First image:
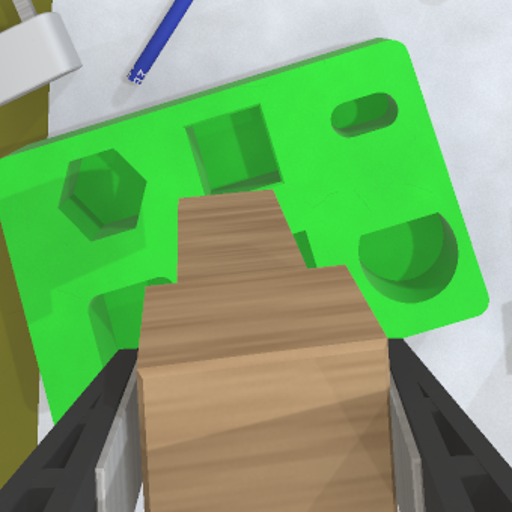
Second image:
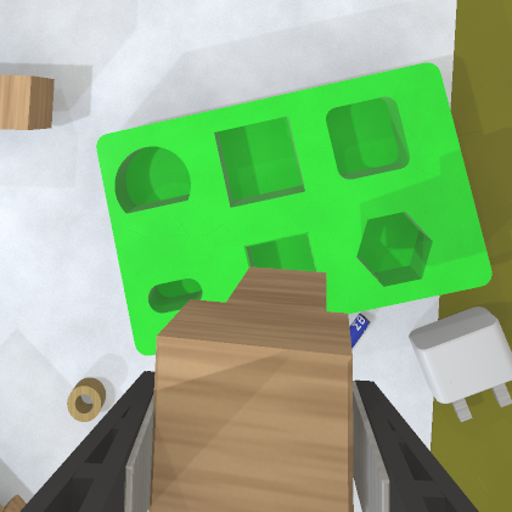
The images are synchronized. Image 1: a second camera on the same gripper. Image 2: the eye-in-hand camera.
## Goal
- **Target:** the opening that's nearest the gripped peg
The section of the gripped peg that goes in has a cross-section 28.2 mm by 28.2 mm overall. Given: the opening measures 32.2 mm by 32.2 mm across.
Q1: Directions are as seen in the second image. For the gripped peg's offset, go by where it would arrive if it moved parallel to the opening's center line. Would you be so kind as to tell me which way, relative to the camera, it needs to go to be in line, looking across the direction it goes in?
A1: Away from the camera
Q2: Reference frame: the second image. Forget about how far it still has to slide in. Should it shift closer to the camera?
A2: No
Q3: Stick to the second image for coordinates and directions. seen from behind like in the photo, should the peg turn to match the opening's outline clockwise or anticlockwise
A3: anticlockwise
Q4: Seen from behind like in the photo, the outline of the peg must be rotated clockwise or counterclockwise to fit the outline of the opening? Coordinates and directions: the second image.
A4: counterclockwise
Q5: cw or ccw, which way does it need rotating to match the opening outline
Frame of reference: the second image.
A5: ccw
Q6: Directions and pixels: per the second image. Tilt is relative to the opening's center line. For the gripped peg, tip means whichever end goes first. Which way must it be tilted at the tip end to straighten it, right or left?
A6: left
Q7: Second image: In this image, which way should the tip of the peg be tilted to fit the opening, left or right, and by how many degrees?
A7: Left, 7 degrees
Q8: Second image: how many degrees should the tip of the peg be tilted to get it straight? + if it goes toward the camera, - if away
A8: +5°
